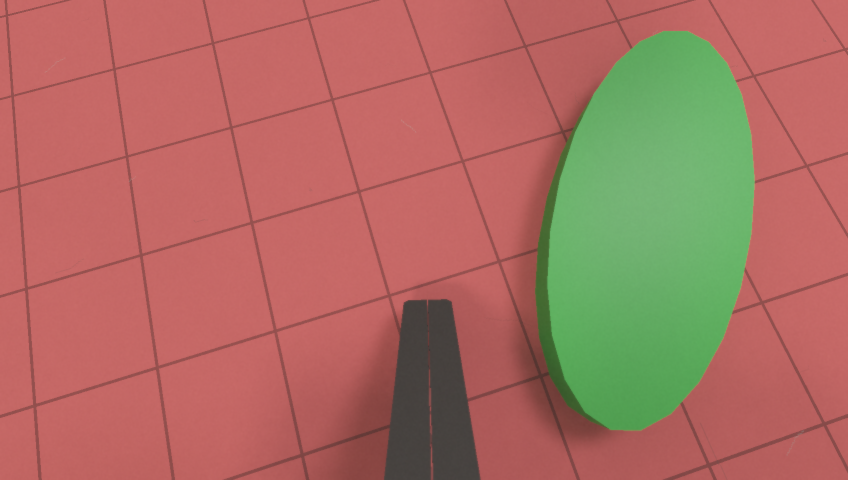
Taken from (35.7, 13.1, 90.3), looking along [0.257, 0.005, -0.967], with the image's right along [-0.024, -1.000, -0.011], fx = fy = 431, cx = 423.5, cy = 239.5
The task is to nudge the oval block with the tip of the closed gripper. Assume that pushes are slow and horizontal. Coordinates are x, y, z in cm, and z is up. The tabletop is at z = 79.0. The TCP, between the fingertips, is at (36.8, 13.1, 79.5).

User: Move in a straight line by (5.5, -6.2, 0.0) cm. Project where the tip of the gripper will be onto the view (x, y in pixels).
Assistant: (642, 103)

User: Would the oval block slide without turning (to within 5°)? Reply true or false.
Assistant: false
